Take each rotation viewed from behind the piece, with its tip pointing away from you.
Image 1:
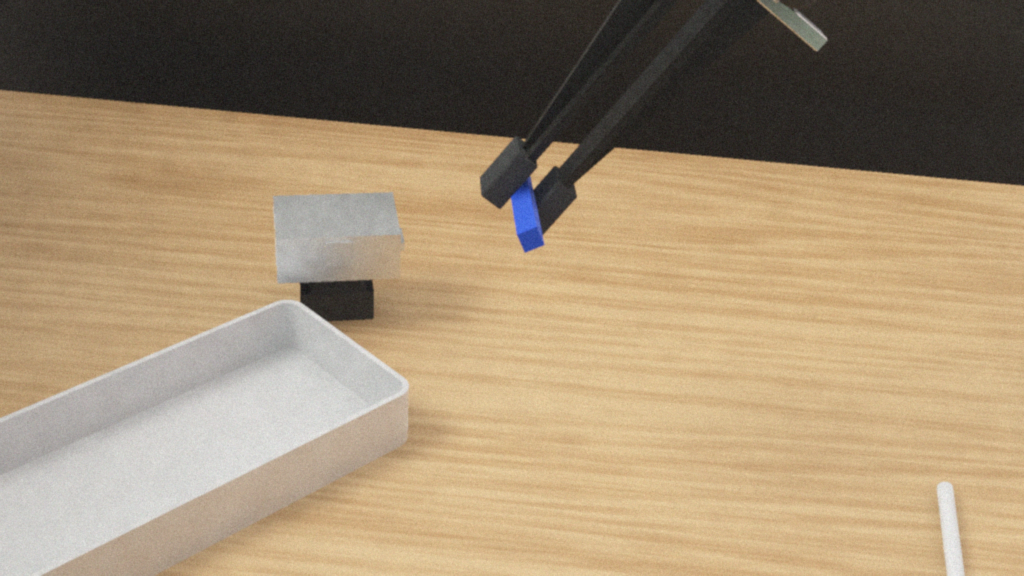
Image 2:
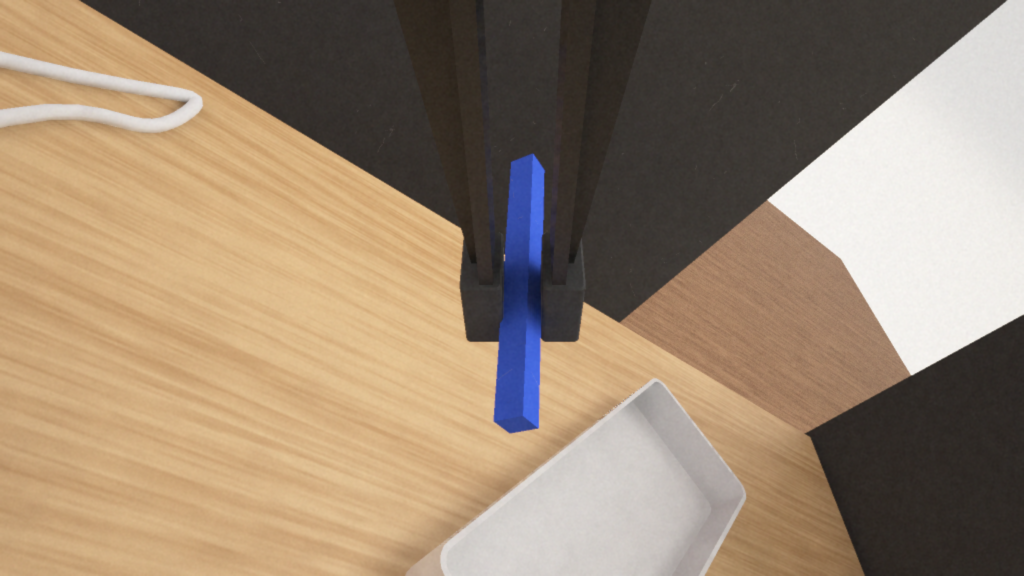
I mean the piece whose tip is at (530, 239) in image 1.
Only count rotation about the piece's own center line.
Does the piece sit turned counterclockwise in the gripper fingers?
Yes
